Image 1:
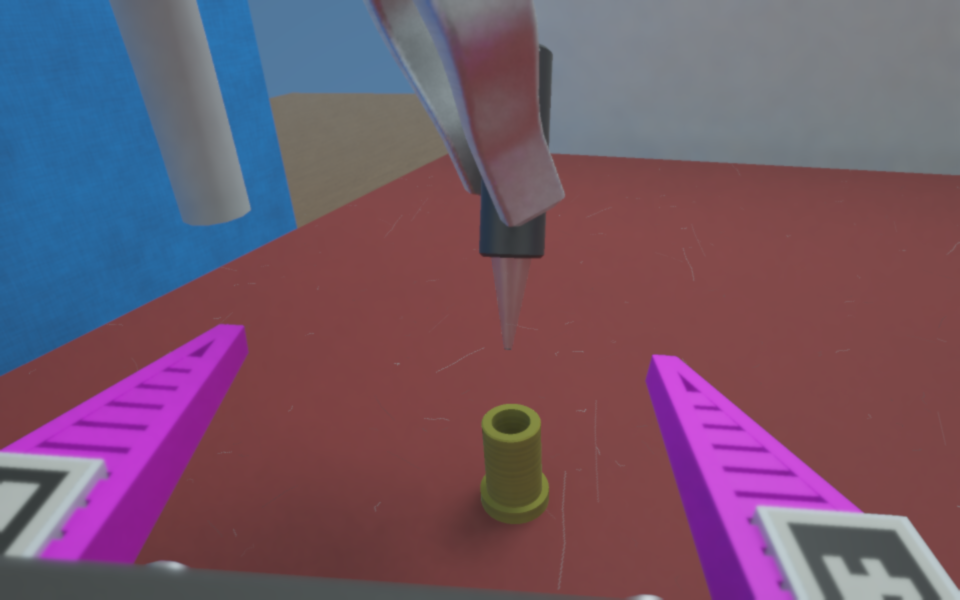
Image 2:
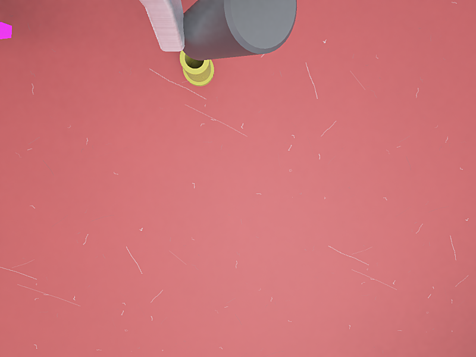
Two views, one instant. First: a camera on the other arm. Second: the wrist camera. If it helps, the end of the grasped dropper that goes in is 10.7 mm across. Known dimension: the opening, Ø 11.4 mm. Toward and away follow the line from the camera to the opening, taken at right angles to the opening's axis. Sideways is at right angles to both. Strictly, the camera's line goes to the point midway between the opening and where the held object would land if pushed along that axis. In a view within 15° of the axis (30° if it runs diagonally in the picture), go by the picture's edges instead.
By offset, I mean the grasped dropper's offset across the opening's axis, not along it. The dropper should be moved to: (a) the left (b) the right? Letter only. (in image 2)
b
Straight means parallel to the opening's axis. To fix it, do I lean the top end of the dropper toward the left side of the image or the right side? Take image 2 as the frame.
Left side
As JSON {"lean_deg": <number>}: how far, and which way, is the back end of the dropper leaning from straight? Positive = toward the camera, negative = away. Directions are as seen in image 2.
{"lean_deg": 19}
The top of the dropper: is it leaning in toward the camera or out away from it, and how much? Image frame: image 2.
In toward the camera, 19 degrees
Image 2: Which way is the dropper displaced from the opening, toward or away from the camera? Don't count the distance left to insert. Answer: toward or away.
away
